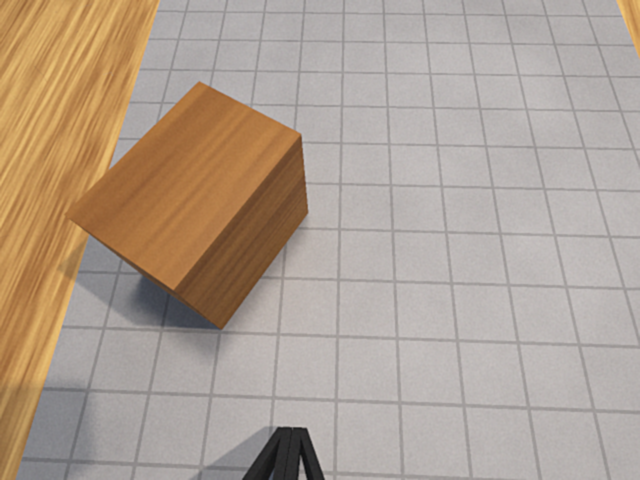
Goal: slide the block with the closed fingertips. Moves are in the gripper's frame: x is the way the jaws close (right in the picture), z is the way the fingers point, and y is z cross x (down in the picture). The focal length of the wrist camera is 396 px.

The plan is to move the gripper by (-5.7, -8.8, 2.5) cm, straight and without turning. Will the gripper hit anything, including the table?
Yes
